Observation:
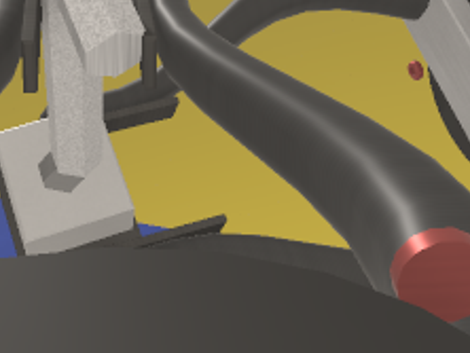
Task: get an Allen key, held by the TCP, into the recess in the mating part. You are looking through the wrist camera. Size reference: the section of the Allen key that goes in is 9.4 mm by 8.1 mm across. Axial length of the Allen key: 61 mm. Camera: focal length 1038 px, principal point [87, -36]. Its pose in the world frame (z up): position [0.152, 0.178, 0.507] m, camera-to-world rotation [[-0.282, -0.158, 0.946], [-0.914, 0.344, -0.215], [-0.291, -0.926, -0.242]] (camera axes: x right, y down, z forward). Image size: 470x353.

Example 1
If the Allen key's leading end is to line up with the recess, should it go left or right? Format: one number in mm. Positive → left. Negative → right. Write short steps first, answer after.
Tip at [76, 157], recess at [62, 169]
Gap along the axis ≈ 11.9 mm
Pushed straight in, it lands at [77, 180]
Its miss has a component of 14.3 px right
Scale that way ≈ 5.32 px/mm
Offset = 14.3 / 5.32 = 2.7 mm
Answer: 2.7
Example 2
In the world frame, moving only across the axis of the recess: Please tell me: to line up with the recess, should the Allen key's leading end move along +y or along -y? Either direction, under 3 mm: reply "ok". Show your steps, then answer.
Move right ≈ -2.7 mm, along [-0.25, -0.93, -0.26]
Move to the far side ≈ 2.3 mm, along [0.65, -0.36, 0.67]
y: -2.7 × -0.93 + 2.3 × -0.36 = 1.7 mm
Answer: ok
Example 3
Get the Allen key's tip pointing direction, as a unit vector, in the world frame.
[0.61, 0.05, -0.79]
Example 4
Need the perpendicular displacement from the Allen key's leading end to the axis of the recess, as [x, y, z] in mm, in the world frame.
[2.2, 1.7, 2.3]
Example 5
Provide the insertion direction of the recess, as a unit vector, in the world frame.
[0.72, 0.00, -0.70]
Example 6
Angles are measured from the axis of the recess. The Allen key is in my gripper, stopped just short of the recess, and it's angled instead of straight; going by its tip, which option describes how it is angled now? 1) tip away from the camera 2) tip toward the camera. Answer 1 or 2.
2
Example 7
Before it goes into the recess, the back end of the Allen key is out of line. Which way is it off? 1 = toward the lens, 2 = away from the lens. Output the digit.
2
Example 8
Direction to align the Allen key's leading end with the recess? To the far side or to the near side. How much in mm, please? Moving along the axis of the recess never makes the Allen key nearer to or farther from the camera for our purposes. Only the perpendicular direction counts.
2.3 mm to the far side
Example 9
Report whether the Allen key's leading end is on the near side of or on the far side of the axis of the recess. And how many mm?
2.3 mm to the near side
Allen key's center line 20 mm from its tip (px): [74, 94]
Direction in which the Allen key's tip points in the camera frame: [0.01, 0.66, 0.75]
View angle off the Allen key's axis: 30 degrees
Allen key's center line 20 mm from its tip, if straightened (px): [75, 110]
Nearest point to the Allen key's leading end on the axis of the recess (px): [61, 145]
